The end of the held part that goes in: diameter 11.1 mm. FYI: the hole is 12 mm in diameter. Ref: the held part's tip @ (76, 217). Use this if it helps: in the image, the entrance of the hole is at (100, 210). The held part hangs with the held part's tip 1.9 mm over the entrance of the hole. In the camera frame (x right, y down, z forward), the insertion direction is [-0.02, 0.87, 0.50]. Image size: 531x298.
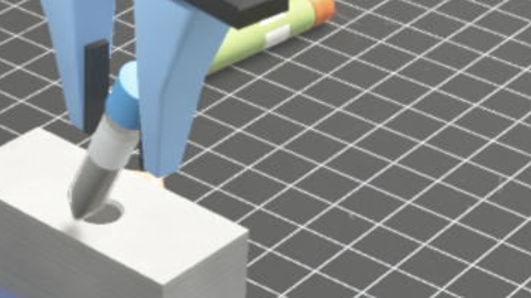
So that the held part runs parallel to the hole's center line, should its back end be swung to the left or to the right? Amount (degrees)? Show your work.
Leading end at (76, 217)
50 mm back along its center line: (131, 106)
If it were straight, that would be at (76, 59)
The difference has a component of 54.8 px to the right
At about 3.81 px/mm, that's 54.8 / 3.81 = 14.4 mm
Its back end leans asin(14.4 / 50) = 17° that way, so its leading end points to the left
Answer: 17 degrees left
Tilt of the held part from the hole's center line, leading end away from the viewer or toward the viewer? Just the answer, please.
Away
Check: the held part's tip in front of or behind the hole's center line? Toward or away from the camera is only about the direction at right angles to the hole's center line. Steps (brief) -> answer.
Leading end at (76, 217), hole at (100, 210)
Gap along the axis ≈ 1.9 mm
Pushed straight in, it lands at (76, 223)
Its miss has a component of 12.9 px toward the viewer
Scale that way ≈ 1.95 px/mm
Offset = 12.9 / 1.95 = 6.6 mm
Answer: In front
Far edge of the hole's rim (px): (100, 199)
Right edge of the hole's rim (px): (121, 210)
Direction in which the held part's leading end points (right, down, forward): [-0.32, 0.62, 0.72]
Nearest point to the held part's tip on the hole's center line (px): (100, 204)
